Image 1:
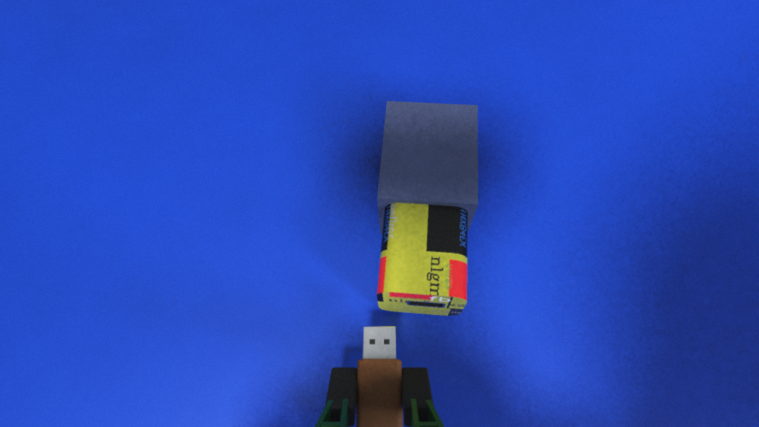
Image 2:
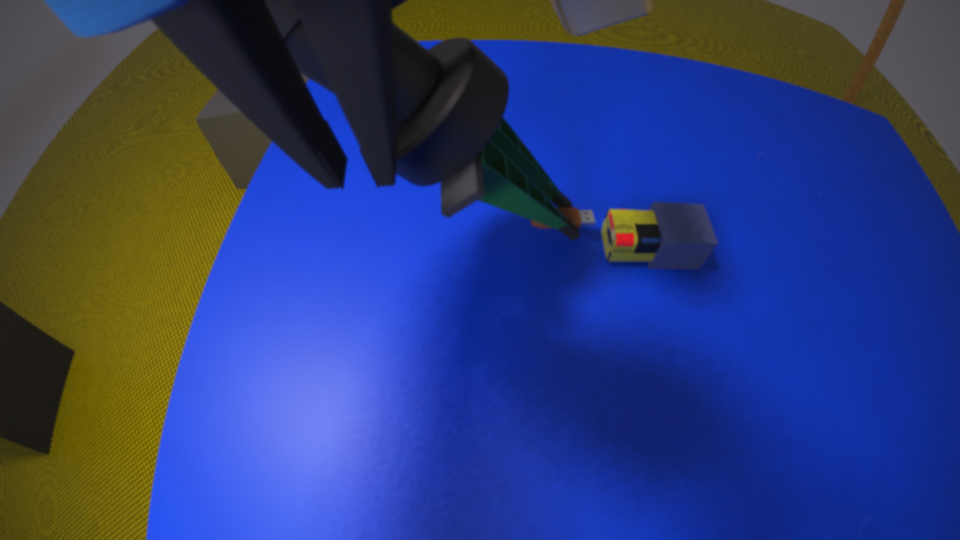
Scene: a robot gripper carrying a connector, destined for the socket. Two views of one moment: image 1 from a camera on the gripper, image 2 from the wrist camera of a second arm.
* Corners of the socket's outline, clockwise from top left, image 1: (409,301), (443,303), (441,307), (409,304)
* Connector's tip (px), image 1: (379,327)
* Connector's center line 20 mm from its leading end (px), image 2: (568,217)
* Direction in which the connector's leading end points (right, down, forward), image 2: [1.00, -0.04, 0.09]
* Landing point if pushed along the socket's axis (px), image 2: (606,217)
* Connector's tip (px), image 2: (593,217)
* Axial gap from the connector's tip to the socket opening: 10.5 mm
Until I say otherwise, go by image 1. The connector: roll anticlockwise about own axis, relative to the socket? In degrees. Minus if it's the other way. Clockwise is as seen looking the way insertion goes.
-2
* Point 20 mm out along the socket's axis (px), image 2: (584,235)
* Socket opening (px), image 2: (609,236)
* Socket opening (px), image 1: (426,304)
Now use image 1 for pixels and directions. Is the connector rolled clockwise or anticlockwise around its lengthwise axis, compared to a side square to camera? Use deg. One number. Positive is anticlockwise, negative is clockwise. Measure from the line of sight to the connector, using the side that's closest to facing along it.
0
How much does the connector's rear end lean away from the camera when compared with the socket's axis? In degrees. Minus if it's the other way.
-4
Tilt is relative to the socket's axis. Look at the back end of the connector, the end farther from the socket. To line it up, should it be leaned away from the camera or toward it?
Away
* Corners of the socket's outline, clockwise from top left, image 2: (608,227), (611,241), (610,244), (607,231)
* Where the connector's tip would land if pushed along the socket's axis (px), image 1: (381,300)
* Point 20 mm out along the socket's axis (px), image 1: (423,358)
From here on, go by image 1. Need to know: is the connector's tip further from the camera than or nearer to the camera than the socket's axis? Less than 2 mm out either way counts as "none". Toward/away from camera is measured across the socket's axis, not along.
none
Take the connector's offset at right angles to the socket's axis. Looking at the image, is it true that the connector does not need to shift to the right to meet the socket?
No
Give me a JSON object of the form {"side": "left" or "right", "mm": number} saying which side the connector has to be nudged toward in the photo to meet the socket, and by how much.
{"side": "right", "mm": 17.0}
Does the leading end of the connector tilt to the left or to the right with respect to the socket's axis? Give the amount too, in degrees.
Left, 5°
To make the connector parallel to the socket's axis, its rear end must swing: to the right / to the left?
Left
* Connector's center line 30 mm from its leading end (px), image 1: (379,415)
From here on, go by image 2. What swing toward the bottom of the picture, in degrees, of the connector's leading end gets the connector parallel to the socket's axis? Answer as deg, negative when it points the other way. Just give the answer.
1
